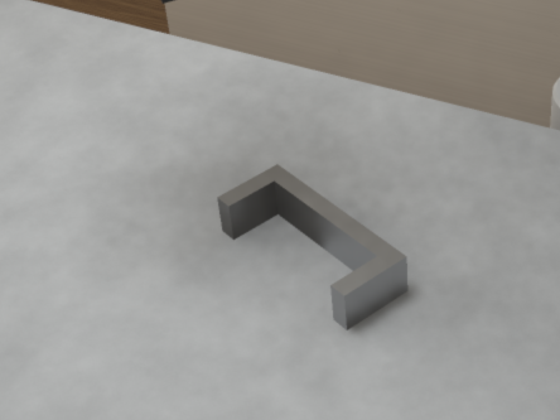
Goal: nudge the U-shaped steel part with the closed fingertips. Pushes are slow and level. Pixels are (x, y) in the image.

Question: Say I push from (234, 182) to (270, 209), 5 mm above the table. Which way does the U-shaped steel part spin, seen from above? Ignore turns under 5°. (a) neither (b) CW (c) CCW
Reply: a
